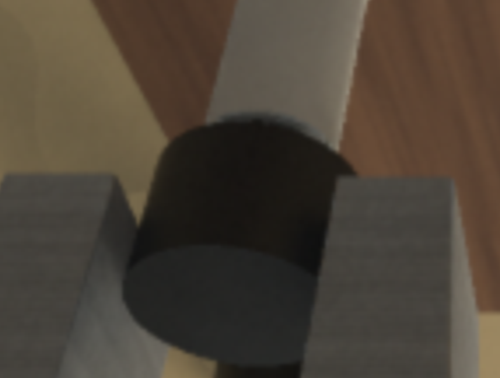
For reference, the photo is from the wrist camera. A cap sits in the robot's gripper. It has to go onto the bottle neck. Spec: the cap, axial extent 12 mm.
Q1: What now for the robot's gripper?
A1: It's lined up and straight, so guide it straight on.
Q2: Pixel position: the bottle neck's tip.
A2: [268, 154]
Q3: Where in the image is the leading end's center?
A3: [261, 184]
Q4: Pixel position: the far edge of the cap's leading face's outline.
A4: [248, 240]
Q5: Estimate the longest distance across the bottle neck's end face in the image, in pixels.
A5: 137 px
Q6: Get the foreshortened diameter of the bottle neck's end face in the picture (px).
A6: 80 px
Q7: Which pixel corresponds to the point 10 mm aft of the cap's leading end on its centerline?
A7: [238, 284]
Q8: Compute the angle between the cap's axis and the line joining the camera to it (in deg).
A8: 55°
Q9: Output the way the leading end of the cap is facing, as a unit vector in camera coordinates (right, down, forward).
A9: [0.06, -0.74, 0.67]
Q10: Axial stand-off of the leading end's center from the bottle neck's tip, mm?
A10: 3 mm
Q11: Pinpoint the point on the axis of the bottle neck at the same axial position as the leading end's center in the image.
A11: [261, 183]
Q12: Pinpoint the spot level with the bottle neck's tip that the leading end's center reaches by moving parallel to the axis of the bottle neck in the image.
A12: [268, 155]
